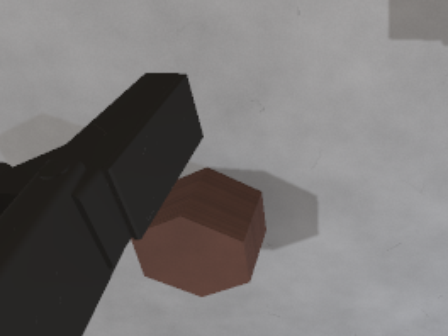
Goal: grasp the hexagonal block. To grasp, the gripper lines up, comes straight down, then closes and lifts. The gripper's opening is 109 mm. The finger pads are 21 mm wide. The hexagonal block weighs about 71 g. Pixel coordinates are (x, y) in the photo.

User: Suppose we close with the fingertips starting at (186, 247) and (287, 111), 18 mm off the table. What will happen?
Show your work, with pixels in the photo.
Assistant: Way in: a finger hits the hexagonal block at (193, 279).
Answer: A finger hits the hexagonal block on the way in.
